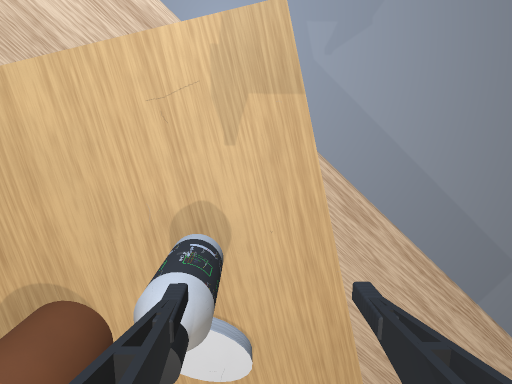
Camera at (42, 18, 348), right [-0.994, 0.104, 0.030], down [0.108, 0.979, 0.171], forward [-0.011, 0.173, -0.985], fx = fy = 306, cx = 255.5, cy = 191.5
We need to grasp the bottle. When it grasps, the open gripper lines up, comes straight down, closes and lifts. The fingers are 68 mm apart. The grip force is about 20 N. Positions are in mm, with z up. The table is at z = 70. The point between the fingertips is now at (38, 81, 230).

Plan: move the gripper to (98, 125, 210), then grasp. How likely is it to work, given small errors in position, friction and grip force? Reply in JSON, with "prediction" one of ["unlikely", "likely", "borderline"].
{"prediction": "borderline"}

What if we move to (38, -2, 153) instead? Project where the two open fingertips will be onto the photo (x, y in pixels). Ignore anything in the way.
(192, 105) and (303, 106)

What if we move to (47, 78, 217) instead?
(175, 275) and (324, 274)

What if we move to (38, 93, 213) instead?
(198, 299) and (341, 297)

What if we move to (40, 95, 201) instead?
(200, 289) and (332, 288)
